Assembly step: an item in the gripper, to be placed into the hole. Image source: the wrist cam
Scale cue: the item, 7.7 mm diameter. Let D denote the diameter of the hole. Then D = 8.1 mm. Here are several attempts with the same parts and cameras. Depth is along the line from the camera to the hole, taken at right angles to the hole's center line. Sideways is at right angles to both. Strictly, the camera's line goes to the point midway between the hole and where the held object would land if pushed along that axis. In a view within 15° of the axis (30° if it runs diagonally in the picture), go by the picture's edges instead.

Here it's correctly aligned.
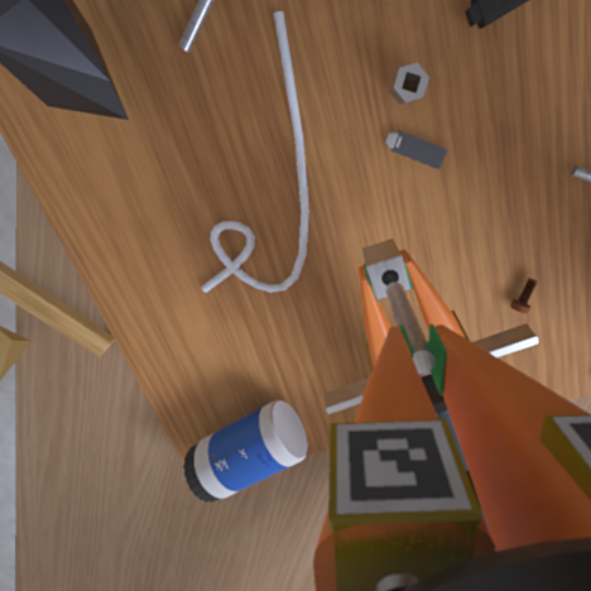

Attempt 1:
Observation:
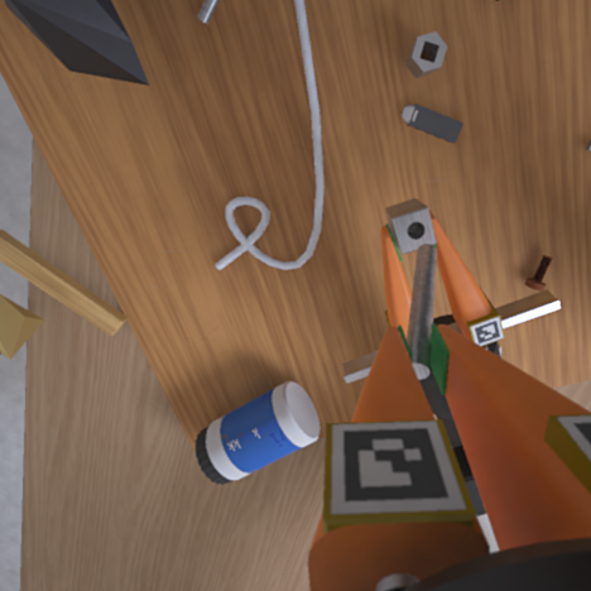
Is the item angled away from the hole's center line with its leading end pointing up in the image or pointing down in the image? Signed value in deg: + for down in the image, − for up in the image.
-23.0
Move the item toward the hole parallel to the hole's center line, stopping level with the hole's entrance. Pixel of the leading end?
(414,236)

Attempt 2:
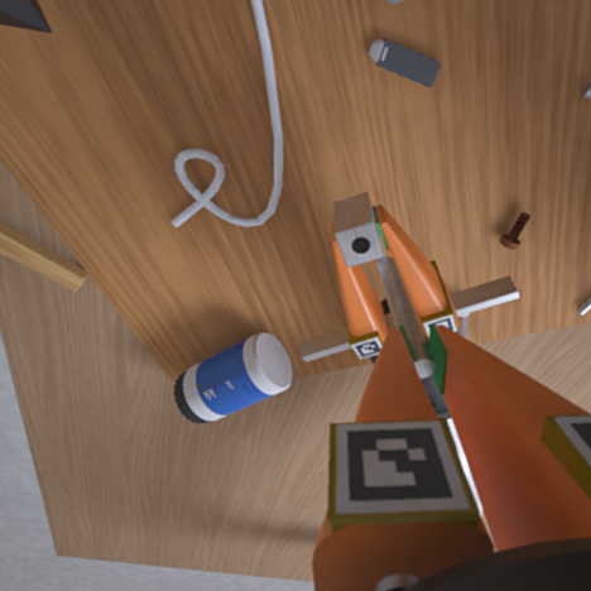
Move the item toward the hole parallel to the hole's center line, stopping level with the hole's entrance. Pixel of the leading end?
(384,251)

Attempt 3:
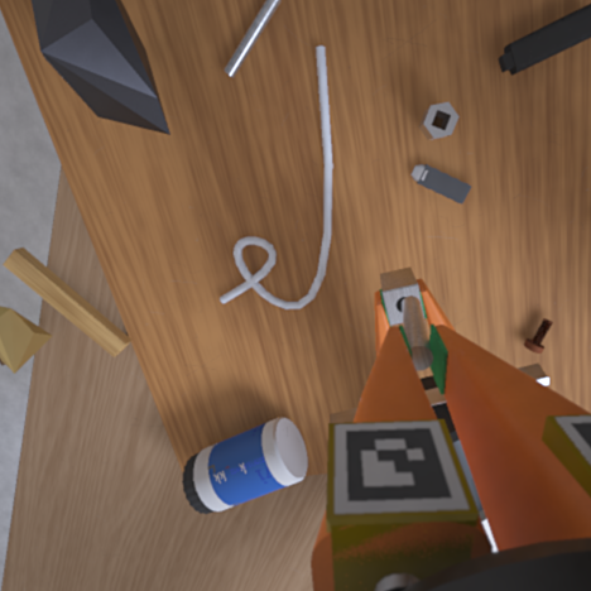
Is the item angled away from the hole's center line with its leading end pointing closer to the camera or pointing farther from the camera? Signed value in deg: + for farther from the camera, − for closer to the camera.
4.8
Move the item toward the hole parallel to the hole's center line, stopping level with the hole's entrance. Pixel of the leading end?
(407,293)

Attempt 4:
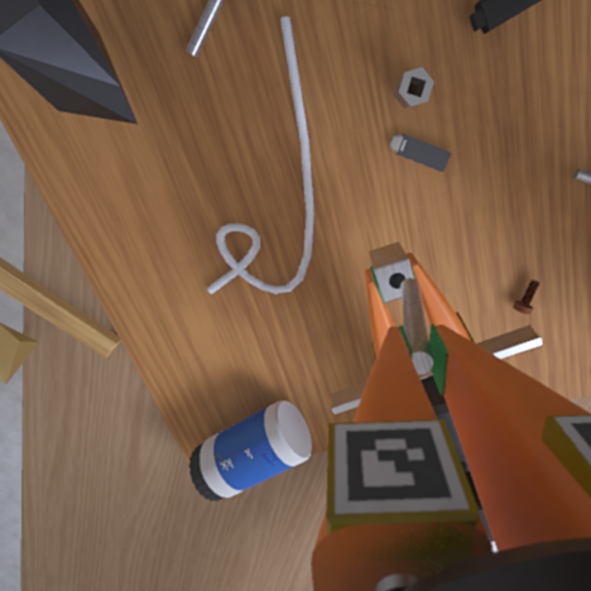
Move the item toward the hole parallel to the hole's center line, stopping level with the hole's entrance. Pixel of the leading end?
(403,272)

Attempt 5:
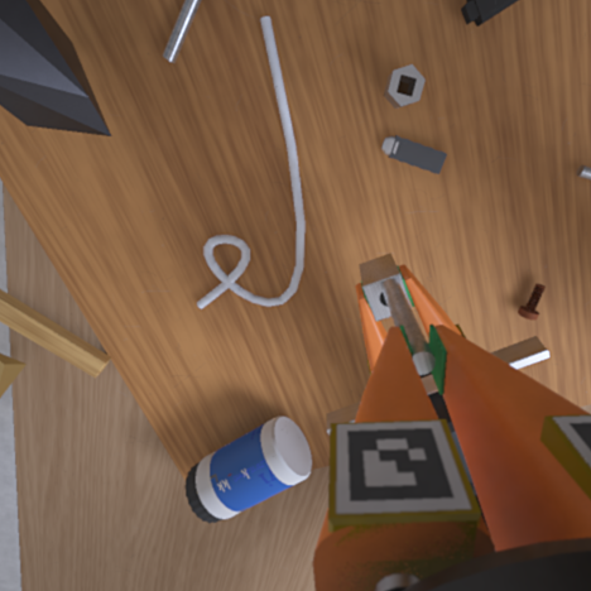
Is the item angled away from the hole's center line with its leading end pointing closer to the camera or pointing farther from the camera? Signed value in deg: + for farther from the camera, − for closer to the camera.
-2.6
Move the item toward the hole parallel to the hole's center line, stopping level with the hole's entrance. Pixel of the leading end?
(390,285)

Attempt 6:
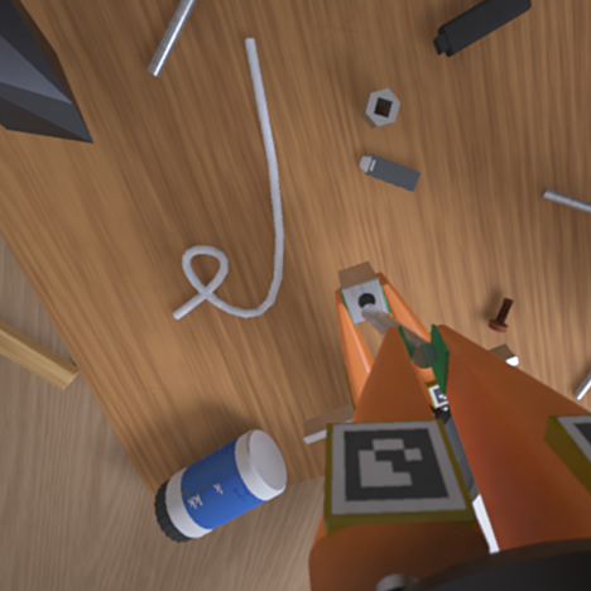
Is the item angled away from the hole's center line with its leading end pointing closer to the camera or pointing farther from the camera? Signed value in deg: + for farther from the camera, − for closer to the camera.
4.7
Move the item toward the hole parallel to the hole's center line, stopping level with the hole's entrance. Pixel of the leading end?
(367,305)

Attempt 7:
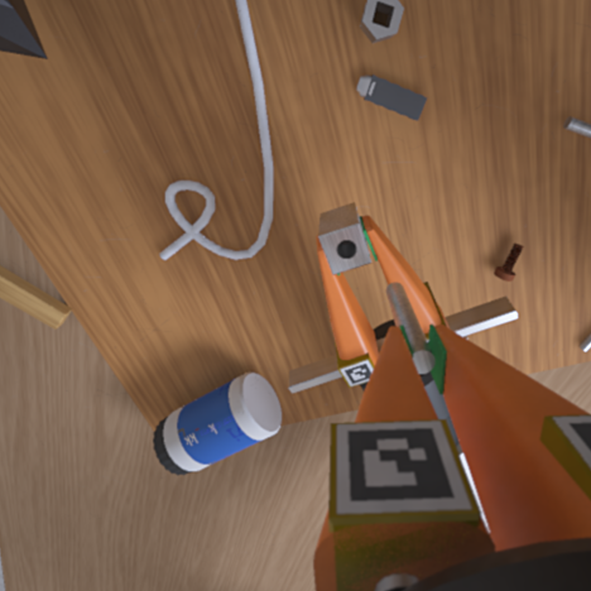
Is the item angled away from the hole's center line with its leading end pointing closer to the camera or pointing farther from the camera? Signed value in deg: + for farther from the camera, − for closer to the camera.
5.7
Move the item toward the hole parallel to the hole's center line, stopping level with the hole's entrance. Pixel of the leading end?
(394,290)
